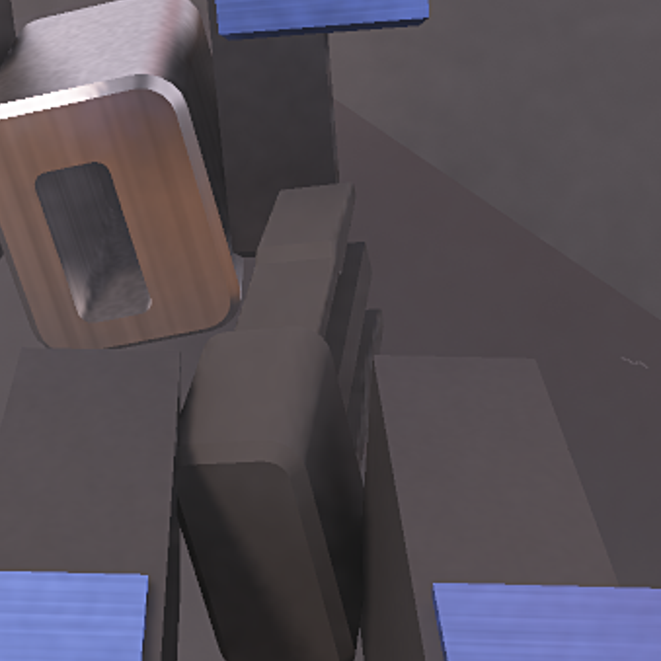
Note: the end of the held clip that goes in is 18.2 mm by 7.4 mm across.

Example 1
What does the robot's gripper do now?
Tilt the held clip's rear end 9° right and 4° towards the camera, pivoting on its tip. Shift the held clip 24.8 mm left and 7.6 mm away from the camera. Then guide it straight in.
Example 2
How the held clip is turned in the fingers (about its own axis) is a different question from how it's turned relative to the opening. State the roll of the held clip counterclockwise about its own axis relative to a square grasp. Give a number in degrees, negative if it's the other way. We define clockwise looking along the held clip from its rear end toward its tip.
15
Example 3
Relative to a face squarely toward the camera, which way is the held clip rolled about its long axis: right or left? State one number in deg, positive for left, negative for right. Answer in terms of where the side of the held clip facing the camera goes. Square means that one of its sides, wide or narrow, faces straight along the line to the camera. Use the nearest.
23
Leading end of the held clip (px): (332, 257)
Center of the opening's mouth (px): (93, 244)
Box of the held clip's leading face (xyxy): [278, 181, 384, 329]
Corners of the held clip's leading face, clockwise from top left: (278, 190), (353, 181), (384, 323), (313, 329)
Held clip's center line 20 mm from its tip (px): (303, 381)
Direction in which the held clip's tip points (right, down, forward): [0.22, -0.44, 0.87]
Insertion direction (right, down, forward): [0.07, -0.40, 0.92]
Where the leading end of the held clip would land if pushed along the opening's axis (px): (329, 207)
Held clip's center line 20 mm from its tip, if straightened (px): (340, 374)
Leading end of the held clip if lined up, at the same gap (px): (80, 296)
